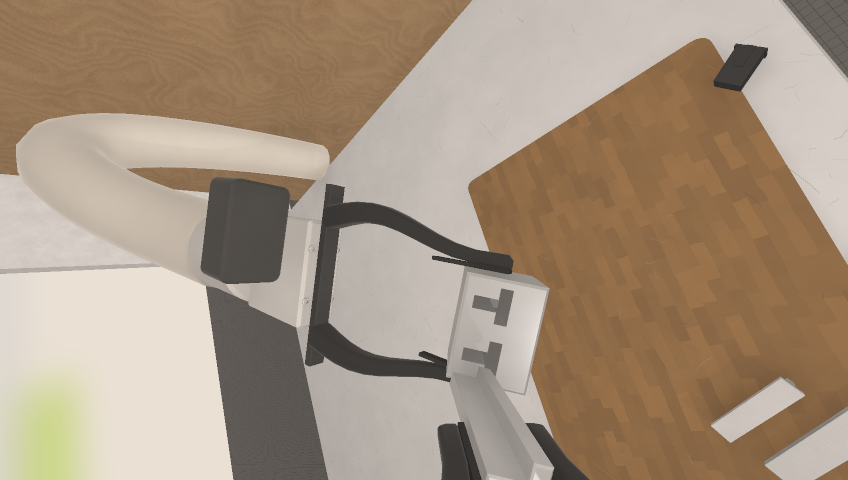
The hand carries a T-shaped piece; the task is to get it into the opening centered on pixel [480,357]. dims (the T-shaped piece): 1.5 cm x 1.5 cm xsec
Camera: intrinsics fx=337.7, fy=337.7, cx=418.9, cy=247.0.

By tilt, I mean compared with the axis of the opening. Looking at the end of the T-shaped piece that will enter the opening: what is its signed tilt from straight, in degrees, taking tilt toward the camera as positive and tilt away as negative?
-3°
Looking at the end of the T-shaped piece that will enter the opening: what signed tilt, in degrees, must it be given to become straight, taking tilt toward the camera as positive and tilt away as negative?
3°
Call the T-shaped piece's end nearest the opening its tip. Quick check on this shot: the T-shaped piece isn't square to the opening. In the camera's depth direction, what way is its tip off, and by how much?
Away from the camera, 3°
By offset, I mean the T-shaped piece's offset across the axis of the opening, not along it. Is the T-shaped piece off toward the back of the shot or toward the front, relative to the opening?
Toward the back
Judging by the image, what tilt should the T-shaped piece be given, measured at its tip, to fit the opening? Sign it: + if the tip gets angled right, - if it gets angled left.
8°
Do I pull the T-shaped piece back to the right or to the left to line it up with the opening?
right
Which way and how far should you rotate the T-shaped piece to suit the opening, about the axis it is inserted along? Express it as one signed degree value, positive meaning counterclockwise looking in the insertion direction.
+4°
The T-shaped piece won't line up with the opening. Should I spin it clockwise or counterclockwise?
Spin it 4° counterclockwise.
